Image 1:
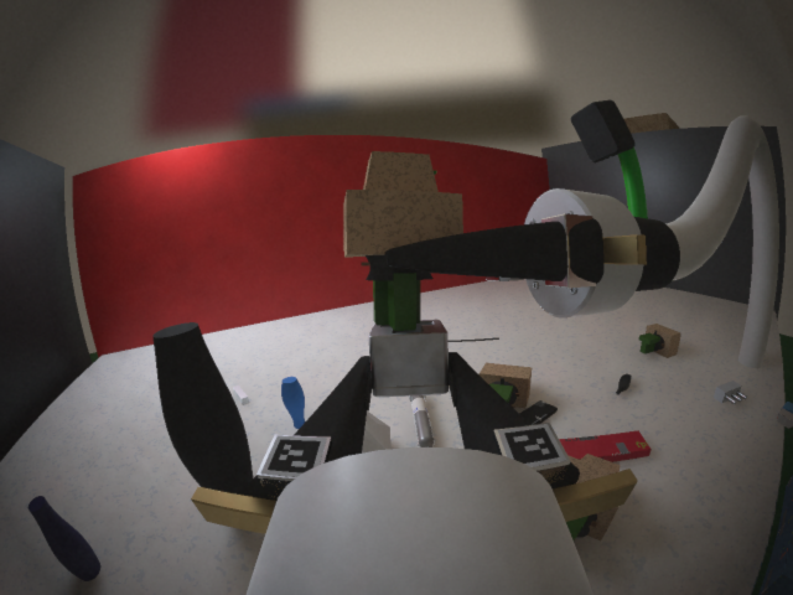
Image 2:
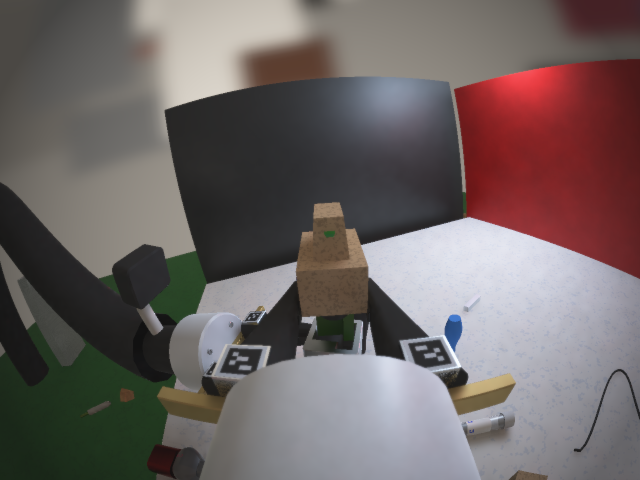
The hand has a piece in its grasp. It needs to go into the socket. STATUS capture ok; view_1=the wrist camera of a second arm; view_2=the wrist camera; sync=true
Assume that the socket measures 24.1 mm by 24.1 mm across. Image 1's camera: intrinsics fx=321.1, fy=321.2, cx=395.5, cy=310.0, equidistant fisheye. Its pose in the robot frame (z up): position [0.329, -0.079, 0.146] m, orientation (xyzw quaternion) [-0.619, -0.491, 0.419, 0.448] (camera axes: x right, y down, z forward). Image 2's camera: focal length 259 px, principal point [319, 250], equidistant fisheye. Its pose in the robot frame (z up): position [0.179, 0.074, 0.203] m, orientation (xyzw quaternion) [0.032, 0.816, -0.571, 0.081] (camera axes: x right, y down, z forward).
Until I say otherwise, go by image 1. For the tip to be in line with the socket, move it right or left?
Right

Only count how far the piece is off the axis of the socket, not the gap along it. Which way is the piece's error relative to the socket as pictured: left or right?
Left

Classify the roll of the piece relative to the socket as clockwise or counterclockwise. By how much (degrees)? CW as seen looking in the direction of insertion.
12.6° counterclockwise

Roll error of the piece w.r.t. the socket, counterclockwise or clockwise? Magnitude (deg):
12.6° counterclockwise

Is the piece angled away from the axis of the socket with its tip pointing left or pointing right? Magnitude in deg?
2.3° left

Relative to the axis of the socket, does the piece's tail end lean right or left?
Right

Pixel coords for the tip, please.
[400, 326]

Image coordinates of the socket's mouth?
[407, 326]

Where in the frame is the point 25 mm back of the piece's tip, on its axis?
[399, 270]

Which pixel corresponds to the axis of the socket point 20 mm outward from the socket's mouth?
[405, 282]

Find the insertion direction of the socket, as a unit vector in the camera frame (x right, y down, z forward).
[0.05, 0.99, 0.14]

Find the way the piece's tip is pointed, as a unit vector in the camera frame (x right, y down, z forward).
[0.01, 0.99, 0.14]

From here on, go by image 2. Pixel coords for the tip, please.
[335, 330]

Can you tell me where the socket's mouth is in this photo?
[334, 334]

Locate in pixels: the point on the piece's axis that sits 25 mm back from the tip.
[333, 298]

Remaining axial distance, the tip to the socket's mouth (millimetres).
0 mm

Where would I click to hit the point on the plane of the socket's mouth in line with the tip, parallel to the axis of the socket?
[335, 330]

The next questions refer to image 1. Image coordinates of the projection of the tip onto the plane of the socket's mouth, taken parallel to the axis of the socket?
[400, 327]
